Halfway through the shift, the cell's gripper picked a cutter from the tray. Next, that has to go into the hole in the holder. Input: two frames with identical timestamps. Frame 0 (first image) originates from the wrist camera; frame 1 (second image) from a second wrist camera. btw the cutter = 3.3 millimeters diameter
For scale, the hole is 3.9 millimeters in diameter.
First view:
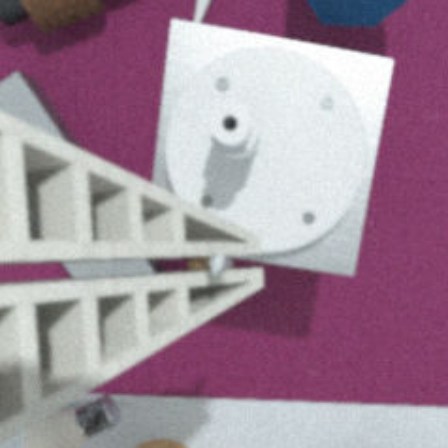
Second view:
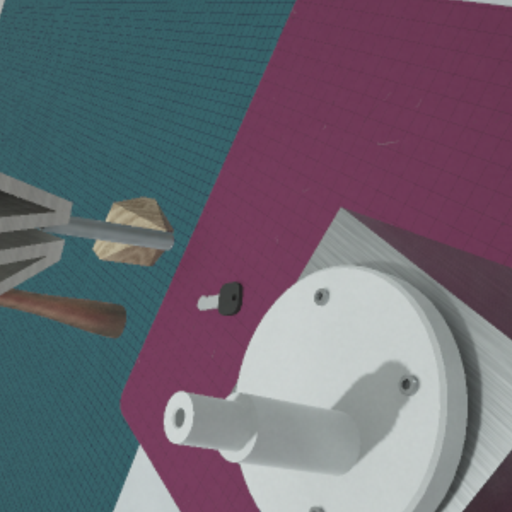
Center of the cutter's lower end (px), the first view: (225, 263)
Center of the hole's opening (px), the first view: (230, 123)
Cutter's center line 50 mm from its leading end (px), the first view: (218, 263)
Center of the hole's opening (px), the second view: (178, 417)
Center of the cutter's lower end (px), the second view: (170, 241)
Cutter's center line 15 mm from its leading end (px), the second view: (91, 229)
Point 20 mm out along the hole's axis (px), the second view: (89, 402)
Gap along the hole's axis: 17.1 mm
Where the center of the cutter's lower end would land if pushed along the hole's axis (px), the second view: (247, 263)
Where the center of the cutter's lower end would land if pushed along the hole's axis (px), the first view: (229, 254)
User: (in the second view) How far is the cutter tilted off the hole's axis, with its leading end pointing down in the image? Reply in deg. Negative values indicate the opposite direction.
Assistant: -6
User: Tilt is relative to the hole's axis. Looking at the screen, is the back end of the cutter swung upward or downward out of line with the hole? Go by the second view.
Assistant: downward
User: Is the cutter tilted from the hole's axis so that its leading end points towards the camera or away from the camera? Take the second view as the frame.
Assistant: Towards
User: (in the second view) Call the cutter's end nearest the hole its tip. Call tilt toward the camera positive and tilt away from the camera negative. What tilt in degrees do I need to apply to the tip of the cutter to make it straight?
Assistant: -5°
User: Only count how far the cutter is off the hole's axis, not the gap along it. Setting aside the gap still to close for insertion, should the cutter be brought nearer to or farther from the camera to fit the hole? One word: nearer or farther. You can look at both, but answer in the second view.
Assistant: farther
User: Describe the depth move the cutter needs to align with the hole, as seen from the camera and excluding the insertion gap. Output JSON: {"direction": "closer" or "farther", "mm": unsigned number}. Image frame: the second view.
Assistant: {"direction": "farther", "mm": 11.8}
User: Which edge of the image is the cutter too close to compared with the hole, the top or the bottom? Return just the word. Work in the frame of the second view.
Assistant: top
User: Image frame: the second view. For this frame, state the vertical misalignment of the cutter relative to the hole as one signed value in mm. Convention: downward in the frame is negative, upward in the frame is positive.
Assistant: +31.7 mm
